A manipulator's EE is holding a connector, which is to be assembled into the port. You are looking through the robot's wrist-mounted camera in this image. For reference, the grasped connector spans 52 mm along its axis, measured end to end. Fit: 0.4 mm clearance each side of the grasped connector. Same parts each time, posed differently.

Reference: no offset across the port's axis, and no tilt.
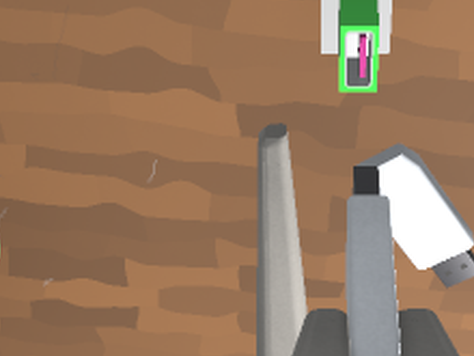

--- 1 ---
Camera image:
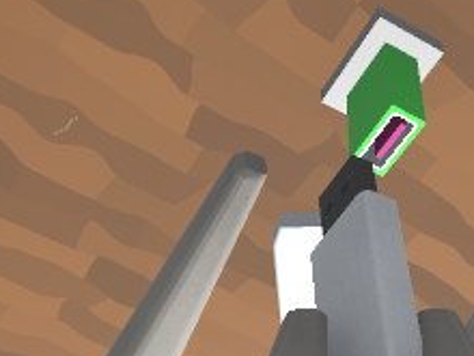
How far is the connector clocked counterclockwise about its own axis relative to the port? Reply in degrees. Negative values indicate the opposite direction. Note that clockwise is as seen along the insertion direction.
+1
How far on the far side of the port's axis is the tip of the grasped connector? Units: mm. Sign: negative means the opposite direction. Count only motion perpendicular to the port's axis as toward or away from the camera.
-9.4
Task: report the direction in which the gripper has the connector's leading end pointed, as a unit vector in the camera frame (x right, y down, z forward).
[-0.09, -0.80, 0.60]
